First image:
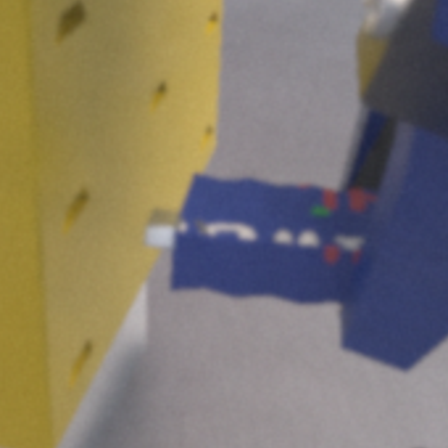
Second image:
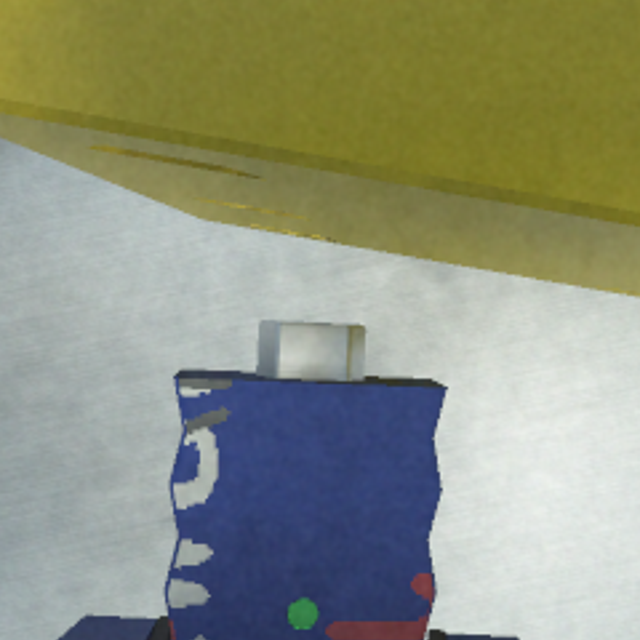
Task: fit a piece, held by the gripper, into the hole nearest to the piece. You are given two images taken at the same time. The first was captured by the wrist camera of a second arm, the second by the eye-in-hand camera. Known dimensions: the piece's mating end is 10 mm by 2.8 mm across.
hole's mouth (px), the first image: (76, 207)
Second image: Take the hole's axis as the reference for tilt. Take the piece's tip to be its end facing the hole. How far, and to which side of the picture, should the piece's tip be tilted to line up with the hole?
7° to the right
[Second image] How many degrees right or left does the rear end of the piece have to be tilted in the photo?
7° left.
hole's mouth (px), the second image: (250, 208)
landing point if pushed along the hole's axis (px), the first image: (93, 214)
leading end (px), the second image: (313, 322)
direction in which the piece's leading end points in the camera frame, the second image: [0.05, -1.00, -0.02]
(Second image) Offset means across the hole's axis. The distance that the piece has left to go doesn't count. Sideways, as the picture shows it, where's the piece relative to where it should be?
Too far right
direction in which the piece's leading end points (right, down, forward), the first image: [-0.99, -0.10, 0.06]
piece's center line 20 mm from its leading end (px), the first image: (281, 237)
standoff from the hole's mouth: 9 mm
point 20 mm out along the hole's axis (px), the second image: (211, 435)
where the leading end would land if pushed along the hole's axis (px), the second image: (330, 226)
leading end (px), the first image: (149, 224)
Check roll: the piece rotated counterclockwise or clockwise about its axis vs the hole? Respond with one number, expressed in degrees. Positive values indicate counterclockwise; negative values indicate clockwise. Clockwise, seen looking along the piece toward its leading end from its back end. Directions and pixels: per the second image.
-9
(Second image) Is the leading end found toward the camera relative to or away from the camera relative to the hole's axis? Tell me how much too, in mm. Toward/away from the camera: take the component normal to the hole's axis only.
4 mm away
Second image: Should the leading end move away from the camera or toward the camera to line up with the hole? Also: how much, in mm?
4 mm toward
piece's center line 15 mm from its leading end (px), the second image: (305, 485)
